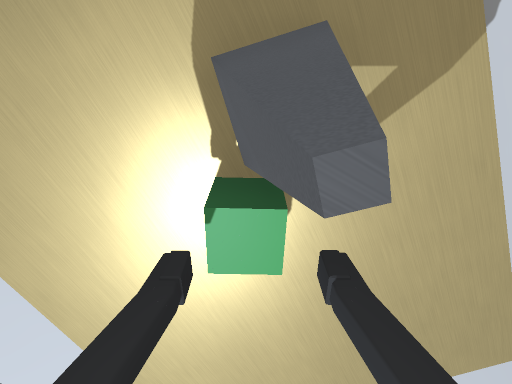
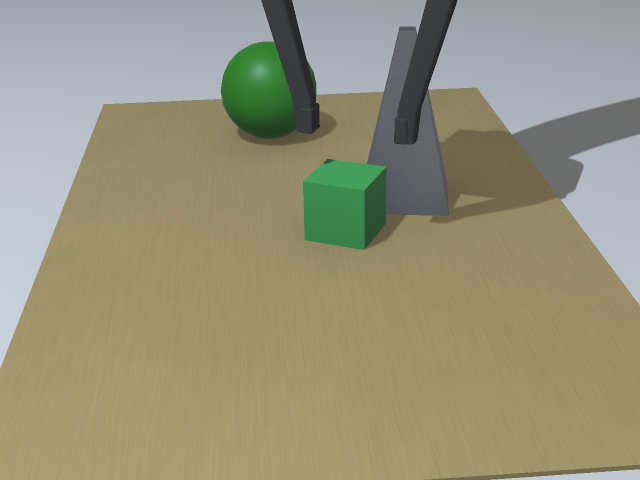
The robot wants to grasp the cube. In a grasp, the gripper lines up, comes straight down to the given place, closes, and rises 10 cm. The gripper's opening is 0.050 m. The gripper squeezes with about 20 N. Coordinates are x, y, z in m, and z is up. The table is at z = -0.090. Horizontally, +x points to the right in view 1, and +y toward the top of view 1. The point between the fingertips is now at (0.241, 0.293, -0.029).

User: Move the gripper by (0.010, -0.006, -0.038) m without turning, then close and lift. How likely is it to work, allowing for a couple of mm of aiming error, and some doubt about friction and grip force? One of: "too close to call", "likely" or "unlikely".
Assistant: unlikely

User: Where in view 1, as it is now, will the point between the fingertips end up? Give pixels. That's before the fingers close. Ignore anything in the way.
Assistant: (273, 226)
